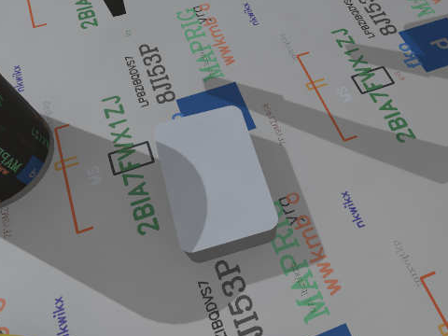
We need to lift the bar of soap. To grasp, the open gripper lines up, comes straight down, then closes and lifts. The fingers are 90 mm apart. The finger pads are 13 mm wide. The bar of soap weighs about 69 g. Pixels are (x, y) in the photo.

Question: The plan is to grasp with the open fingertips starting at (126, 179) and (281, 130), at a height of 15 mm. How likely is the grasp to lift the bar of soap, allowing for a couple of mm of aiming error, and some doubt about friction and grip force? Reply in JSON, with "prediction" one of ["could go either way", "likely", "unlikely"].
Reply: {"prediction": "likely"}
